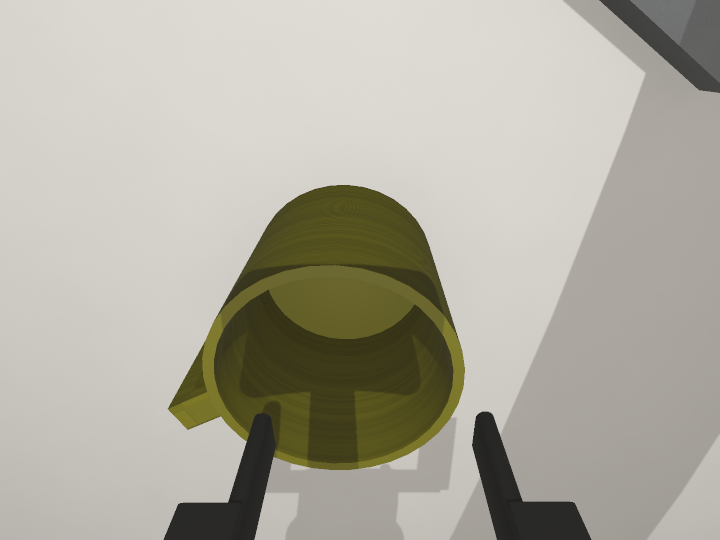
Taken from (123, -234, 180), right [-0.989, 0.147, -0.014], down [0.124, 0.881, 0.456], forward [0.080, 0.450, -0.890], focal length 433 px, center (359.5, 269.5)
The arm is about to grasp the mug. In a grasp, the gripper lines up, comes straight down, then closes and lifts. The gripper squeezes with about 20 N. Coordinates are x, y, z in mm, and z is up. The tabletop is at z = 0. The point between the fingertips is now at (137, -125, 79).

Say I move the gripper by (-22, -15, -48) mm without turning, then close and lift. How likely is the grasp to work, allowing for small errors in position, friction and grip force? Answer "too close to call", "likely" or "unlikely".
likely

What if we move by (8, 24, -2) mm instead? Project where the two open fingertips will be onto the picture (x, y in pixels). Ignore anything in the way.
(268, 475) and (449, 474)

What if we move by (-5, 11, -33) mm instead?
(309, 385) and (468, 383)

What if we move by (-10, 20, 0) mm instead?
(317, 469) and (504, 468)

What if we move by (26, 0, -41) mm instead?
(231, 357) and (386, 356)

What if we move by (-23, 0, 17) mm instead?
(342, 468) and (569, 467)

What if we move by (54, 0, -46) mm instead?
(173, 356) and (322, 355)

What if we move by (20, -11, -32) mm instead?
(231, 348) and (399, 346)
